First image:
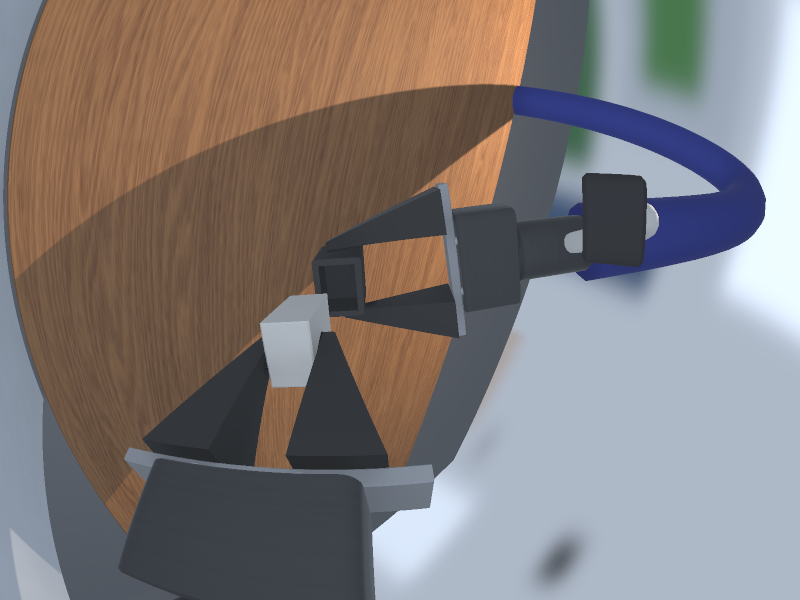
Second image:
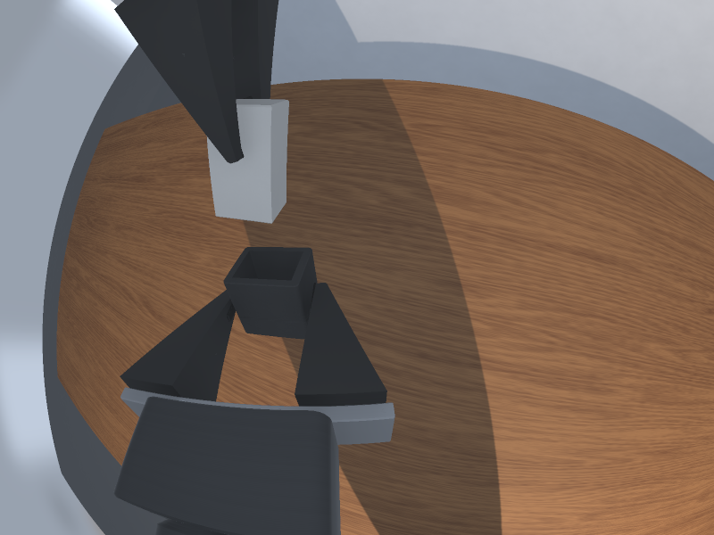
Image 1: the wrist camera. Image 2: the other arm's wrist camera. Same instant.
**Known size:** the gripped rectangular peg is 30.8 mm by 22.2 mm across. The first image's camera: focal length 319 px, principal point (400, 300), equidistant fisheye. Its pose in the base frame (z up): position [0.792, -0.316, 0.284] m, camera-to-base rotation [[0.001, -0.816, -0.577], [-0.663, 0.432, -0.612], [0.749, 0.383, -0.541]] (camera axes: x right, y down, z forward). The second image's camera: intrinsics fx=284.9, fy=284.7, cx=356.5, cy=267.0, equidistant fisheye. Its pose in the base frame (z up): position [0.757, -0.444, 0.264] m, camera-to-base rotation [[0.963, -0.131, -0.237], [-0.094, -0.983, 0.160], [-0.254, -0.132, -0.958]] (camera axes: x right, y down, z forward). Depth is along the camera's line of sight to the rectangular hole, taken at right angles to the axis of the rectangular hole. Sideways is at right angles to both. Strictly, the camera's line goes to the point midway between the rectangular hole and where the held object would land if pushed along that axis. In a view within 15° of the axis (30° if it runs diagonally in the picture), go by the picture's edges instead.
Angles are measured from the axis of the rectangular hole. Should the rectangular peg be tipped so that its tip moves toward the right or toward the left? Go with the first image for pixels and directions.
Its tip should move toward the left.
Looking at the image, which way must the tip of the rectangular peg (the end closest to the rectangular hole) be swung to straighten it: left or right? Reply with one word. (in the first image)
left
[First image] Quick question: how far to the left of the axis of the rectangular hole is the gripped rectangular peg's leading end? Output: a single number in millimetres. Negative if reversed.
+9.6
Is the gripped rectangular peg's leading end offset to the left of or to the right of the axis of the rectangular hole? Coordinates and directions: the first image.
Left
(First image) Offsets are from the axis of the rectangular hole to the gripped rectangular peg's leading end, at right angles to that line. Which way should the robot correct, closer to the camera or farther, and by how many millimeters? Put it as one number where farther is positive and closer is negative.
-15.1 mm
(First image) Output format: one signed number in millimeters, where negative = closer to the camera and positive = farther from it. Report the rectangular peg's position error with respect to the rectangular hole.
15.1
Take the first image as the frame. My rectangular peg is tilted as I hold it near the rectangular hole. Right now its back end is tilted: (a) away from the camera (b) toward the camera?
b
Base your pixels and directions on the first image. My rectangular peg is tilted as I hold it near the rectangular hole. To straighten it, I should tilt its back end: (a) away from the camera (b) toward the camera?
a
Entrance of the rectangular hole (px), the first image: (338, 288)
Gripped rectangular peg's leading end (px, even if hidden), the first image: (311, 319)
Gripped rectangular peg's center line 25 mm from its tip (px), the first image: (302, 333)
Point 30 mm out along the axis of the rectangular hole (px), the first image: (333, 308)
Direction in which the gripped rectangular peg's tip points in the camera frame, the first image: [-0.08, -0.23, 0.97]
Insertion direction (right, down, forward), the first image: [-0.08, -0.39, 0.92]
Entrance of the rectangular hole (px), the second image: (268, 264)
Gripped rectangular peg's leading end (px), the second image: (251, 210)
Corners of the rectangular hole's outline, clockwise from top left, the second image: (249, 250), (303, 251), (291, 280), (231, 277)
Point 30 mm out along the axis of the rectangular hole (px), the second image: (254, 210)
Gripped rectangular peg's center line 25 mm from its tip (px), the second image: (249, 164)
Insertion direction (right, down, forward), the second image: [0.04, 0.79, 0.61]
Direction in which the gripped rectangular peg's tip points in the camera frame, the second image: [-0.13, 0.77, 0.63]
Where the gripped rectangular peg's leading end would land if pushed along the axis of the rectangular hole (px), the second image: (261, 247)
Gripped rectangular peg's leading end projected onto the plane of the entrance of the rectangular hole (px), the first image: (317, 304)
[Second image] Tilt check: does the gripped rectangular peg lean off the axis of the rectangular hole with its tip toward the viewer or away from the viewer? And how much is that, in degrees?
Away, 5°
